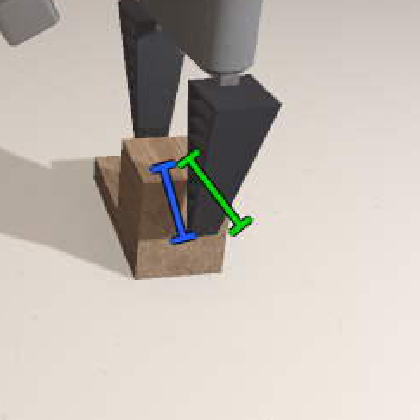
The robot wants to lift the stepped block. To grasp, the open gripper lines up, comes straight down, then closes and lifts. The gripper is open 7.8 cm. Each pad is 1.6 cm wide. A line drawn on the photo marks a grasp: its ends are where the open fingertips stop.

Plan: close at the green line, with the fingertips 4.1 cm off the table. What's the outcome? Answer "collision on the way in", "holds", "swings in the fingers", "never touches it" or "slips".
holds
